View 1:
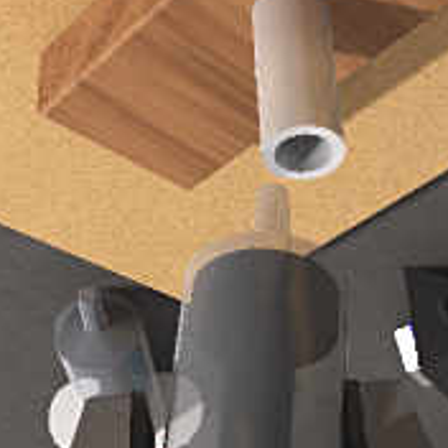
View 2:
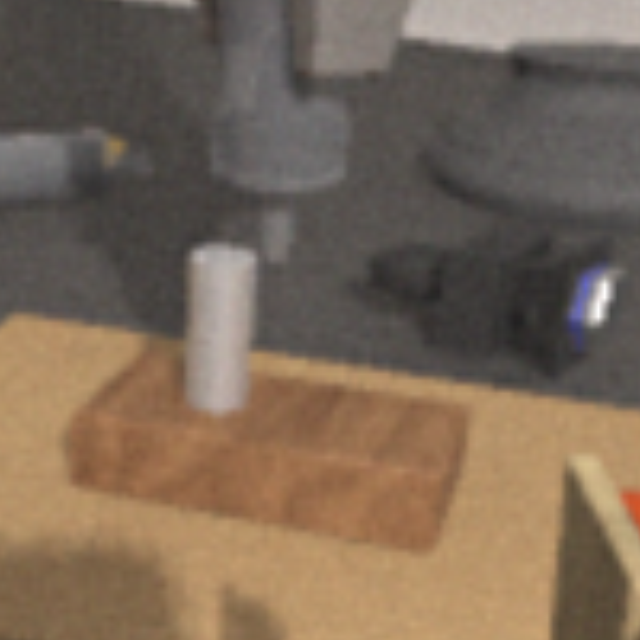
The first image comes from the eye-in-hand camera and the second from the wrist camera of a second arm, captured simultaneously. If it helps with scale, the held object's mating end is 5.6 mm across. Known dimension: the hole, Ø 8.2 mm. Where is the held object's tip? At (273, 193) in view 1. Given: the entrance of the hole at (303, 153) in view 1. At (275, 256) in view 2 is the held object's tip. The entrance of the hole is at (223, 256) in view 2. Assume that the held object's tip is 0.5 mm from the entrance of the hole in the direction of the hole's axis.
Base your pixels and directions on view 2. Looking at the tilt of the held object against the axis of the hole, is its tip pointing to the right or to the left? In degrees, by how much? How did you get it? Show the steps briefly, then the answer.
Tip at (275, 256)
30 mm back along its center line: (283, 90)
If it were straight, that would be at (287, 83)
The difference has a component of 3.8 px to the left
At about 6.05 px/mm, that's 3.8 / 6.05 = 0.6 mm
Its back end leans asin(0.6 / 30) = 1° that way, so its tip points to the right
=> 1 degree right
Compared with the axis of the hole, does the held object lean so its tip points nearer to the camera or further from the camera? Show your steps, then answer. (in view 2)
If it were straight, the held object would be seen about 74° from end-on
It's seen about 65° from end-on
Its back end leans 74 - 65 = 9° nearer to the camera, so its tip points further from the camera
=> Further
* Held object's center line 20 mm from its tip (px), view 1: (265, 305)
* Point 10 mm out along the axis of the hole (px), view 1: (309, 212)
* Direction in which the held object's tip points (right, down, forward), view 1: [0.05, -0.82, 0.57]
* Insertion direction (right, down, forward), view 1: [-0.06, -0.87, 0.49]
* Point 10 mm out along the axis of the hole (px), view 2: (226, 200)
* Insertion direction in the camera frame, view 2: [-0.04, 0.93, 0.37]
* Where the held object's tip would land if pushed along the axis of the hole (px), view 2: (275, 259)
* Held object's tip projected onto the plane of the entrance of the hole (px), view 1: (273, 190)
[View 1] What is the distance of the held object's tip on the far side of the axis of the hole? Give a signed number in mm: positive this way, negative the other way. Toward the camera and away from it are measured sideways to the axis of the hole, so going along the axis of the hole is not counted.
+7.7
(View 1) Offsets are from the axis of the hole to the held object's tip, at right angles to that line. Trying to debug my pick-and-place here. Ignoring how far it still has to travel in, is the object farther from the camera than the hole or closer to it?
Farther
